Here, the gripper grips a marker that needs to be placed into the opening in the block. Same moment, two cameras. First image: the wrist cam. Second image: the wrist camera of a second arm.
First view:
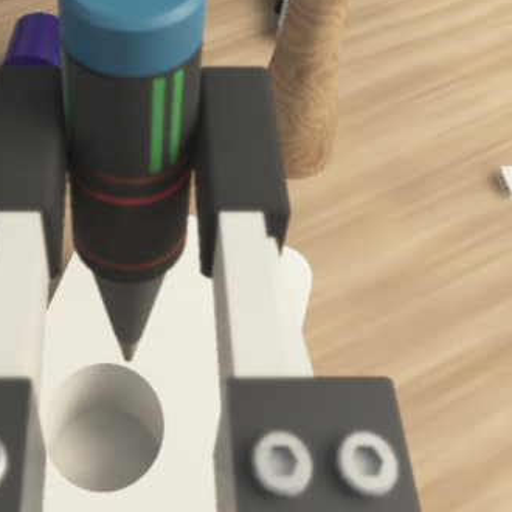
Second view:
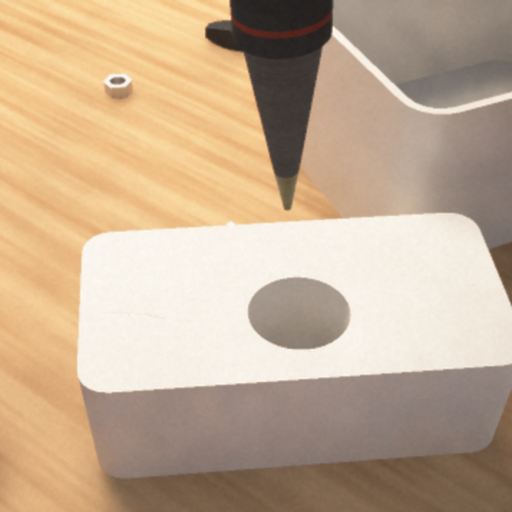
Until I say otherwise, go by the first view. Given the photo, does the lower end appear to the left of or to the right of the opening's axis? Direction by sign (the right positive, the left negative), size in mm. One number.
5.4
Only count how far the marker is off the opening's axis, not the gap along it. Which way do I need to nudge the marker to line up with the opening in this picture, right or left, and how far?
Left, 5.4 mm
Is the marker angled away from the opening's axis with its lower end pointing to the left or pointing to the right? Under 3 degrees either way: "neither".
neither
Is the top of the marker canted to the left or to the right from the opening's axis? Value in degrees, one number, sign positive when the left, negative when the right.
-1
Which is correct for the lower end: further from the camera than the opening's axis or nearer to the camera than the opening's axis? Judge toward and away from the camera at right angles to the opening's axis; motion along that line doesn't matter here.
further
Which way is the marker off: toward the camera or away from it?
Away from the camera, 1.5 mm.
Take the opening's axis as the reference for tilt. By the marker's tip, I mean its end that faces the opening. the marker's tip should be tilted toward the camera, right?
no
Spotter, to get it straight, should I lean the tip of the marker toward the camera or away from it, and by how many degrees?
Away from the camera, 4°
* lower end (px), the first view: (128,357)
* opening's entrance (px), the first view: (104,424)
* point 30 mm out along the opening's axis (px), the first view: (100,364)
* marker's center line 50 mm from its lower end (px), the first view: (129,198)
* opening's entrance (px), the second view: (299,312)
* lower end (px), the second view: (287,208)
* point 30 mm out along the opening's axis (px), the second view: (306,215)
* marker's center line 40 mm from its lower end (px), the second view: (282,38)
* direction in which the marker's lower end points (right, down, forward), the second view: [0.06, 0.61, 0.79]
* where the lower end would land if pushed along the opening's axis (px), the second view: (282,301)
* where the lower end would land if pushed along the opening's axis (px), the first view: (128,415)
